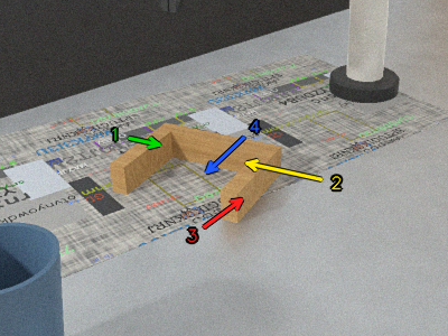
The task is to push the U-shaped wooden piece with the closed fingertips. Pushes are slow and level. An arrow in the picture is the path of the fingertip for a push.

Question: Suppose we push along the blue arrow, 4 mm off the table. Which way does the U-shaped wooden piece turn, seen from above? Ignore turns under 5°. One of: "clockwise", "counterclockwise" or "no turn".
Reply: no turn
